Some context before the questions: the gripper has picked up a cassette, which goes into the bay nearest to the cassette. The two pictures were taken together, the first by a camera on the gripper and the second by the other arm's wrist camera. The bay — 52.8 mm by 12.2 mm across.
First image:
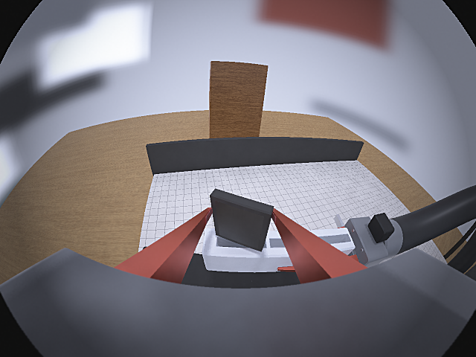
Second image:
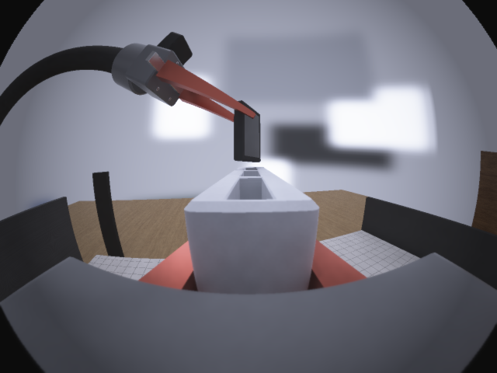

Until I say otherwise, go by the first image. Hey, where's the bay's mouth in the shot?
[241, 242]
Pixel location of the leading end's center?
[239, 240]
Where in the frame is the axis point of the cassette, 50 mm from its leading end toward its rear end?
[240, 208]
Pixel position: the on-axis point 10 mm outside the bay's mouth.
[242, 237]
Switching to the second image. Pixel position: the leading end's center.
[248, 161]
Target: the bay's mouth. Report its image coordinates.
[250, 168]
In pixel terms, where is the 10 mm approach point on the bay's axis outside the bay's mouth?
[250, 158]
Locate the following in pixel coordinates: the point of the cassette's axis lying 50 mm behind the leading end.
[248, 116]
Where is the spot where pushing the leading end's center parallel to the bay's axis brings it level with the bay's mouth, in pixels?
[248, 168]
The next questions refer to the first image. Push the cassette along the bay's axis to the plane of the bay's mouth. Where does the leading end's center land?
[239, 244]
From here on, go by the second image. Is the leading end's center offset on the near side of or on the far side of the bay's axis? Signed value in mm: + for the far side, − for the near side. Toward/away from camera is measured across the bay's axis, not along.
2.5
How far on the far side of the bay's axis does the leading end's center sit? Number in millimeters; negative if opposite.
2.5
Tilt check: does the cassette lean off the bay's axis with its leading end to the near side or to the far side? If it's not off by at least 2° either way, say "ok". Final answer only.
near side
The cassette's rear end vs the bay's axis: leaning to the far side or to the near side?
far side
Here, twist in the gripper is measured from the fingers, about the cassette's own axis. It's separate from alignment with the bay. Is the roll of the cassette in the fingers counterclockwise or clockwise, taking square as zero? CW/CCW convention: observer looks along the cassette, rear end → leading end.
clockwise
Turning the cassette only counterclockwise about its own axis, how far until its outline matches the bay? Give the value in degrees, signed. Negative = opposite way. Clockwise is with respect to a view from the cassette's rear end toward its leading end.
23
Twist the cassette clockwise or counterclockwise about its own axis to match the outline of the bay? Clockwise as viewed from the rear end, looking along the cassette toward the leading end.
counterclockwise
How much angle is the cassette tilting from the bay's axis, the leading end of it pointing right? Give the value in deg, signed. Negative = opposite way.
0
